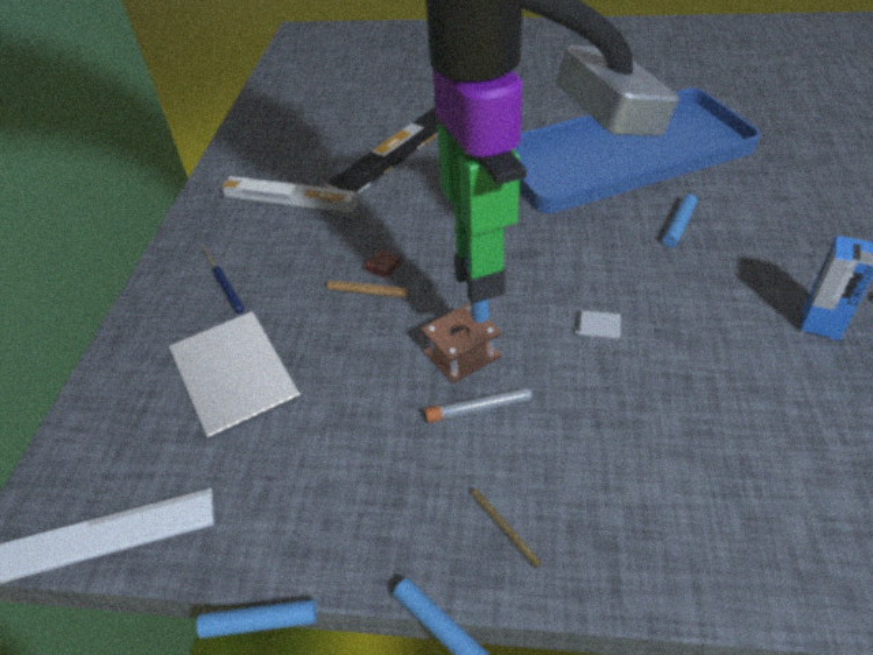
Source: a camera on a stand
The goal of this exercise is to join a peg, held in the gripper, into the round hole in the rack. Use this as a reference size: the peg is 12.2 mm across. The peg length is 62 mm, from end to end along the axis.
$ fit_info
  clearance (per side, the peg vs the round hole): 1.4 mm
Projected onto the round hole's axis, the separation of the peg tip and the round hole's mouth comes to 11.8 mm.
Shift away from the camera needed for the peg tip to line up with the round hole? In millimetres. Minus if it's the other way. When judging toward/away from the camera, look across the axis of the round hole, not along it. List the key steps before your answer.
Tip at [479, 315], round hole at [459, 331]
Gap along the axis ≈ 11.8 mm
Pushed straight in, it lands at [480, 327]
Its miss has a component of 3.5 px further from the camera
Scale that way ≈ 1.04 px/mm
Offset = 3.5 / 1.04 = 3.4 mm
Answer: -3.4
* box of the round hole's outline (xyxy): [448, 324, 470, 339]
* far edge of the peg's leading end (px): [479, 308]
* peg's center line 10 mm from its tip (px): [479, 306]
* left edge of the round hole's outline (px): [448, 332]
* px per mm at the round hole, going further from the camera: 1.0
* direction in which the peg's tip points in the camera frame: [0.09, 0.60, 0.79]
